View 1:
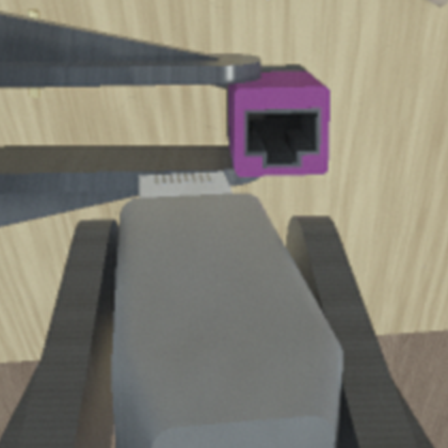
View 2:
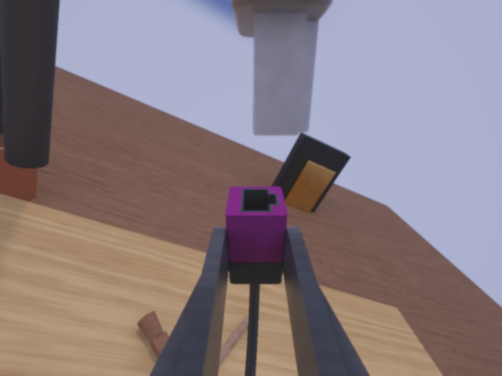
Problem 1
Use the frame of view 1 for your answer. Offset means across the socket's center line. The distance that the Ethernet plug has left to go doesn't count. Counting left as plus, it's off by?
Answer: 18 mm

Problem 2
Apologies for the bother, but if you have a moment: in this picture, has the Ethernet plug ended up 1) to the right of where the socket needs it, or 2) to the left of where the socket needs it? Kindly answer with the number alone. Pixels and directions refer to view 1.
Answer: 2

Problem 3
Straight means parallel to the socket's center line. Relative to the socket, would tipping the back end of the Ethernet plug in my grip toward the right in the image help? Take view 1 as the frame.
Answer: No

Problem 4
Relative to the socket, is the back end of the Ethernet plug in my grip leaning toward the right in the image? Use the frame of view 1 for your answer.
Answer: Yes
